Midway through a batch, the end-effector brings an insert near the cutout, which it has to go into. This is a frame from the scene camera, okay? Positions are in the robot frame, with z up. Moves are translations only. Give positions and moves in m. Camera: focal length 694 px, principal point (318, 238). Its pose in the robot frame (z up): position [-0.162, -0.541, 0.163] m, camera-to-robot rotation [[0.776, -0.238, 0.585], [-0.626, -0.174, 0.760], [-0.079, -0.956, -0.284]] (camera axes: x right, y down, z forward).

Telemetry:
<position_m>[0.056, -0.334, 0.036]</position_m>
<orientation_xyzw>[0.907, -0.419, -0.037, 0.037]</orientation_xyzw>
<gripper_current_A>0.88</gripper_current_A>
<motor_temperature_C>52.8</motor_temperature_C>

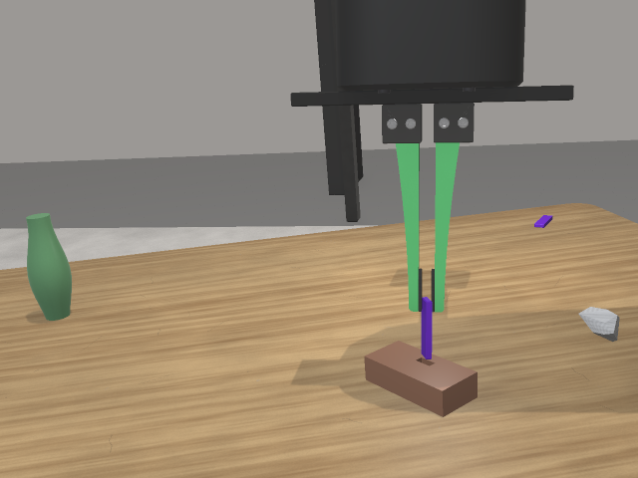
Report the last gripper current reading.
0.88 A

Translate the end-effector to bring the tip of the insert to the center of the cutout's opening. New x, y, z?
[0.054, -0.335, 0.035]
